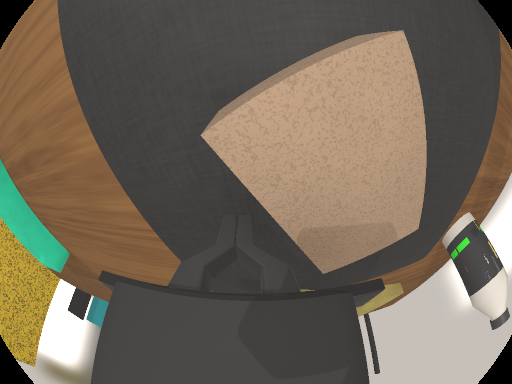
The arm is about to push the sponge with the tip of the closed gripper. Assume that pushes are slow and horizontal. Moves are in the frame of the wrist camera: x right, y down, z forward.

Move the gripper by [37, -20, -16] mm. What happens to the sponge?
It slides along with almost no turn.

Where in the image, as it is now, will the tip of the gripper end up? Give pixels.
[312, 189]

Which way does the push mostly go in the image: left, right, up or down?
right

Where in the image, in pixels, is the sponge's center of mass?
[349, 179]

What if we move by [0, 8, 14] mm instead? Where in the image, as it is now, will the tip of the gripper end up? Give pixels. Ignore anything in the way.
[240, 232]
